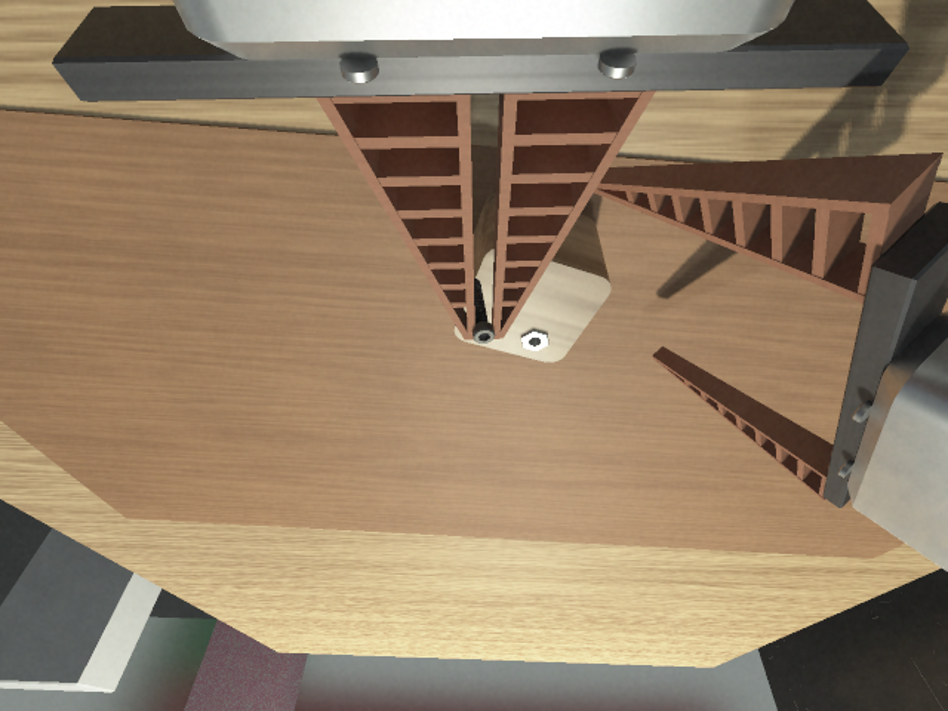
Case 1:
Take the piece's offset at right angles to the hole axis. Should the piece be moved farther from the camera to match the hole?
Yes

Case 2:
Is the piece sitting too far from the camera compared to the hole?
No

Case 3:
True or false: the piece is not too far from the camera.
True

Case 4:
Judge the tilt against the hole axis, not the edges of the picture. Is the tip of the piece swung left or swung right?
It's swung left.

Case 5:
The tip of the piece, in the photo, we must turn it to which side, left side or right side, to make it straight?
right

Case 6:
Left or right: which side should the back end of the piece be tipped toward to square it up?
Left

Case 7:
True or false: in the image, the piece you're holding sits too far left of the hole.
True
